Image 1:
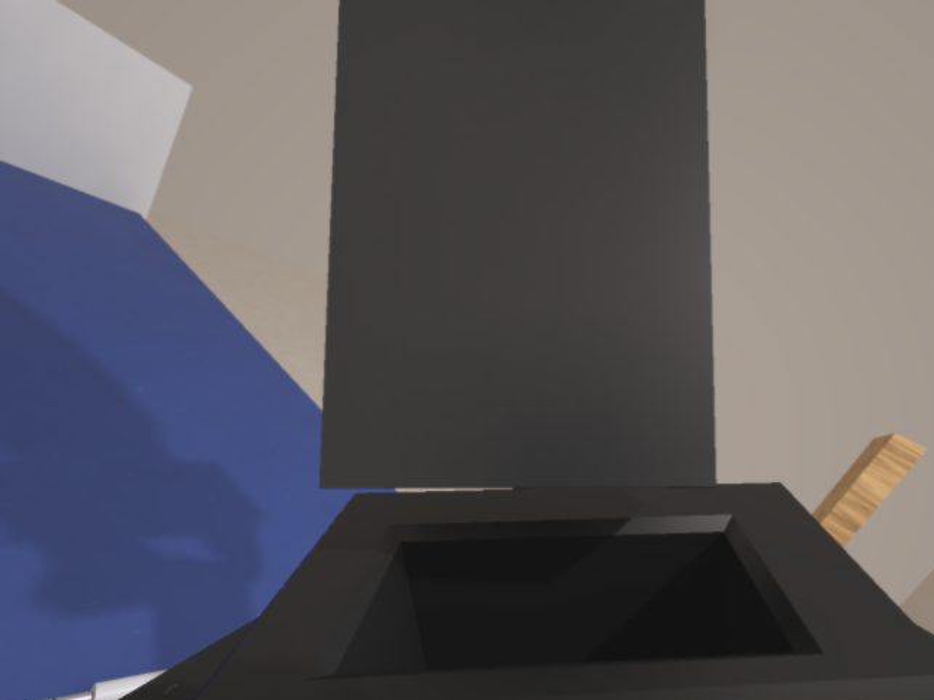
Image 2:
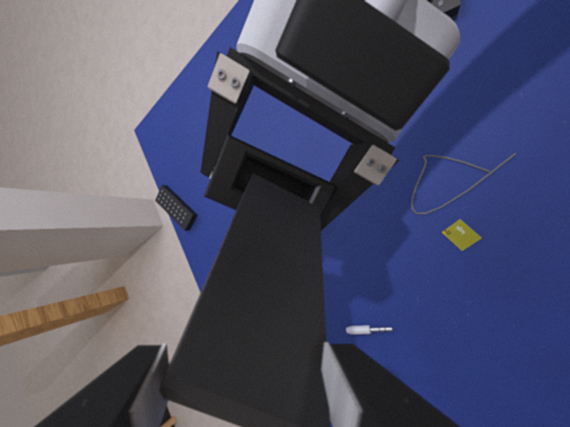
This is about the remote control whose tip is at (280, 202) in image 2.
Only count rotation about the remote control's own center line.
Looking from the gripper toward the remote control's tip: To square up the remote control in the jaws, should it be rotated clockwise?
no
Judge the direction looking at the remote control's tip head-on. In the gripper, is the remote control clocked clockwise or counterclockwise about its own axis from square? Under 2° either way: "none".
counterclockwise
